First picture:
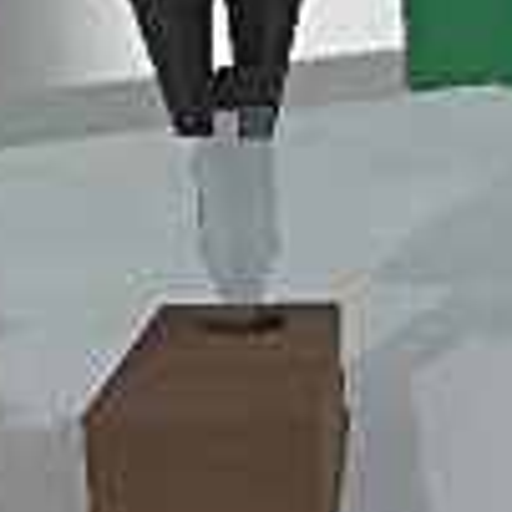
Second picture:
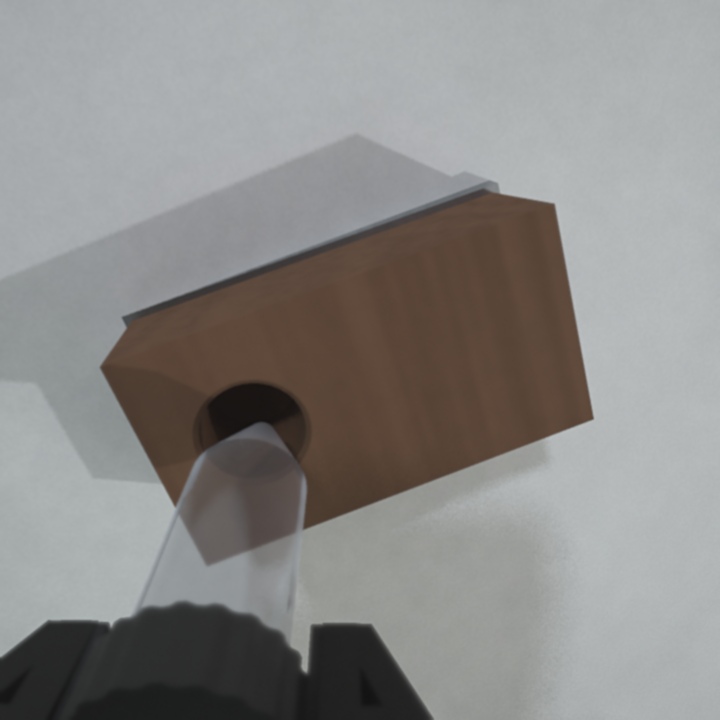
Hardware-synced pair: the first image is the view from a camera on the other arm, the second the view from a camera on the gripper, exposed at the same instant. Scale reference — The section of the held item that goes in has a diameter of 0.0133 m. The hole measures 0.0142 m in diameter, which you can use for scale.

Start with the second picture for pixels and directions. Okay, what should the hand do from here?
Tilt the held item's rear end 9 degrees right and 5 degrees towards the camera, pivoting on its tip. Shift the held item 1.2 mm left. Then push it straight in.
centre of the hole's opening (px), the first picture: (245,323)
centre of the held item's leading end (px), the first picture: (243,322)
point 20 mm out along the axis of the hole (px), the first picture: (238,207)
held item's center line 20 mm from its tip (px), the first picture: (236,204)
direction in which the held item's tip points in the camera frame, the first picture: [0.05, 1.00, 0.06]
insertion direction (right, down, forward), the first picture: [0.04, 0.97, 0.22]
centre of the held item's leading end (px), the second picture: (262,433)
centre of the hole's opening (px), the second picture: (253,434)
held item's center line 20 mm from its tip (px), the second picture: (235,536)
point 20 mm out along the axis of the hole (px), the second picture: (253,524)
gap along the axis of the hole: 0.4 mm
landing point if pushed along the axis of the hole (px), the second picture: (262,431)
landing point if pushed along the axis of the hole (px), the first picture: (243,325)
